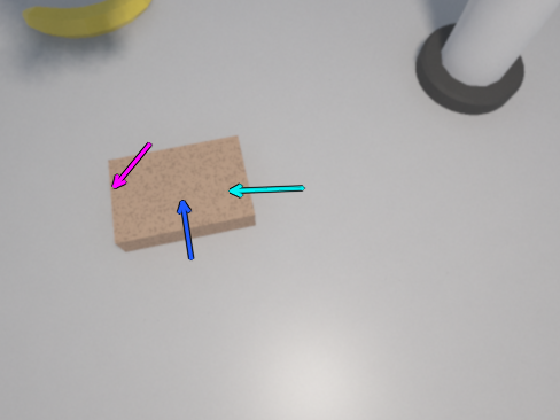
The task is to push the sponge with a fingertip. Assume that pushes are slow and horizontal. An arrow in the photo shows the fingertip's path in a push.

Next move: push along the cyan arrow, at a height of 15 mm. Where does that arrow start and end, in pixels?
From (302, 188) to (231, 190)

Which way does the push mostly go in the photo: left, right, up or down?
left

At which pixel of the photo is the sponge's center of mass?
(182, 193)

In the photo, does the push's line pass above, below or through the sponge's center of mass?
Through it

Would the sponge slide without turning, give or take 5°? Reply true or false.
true
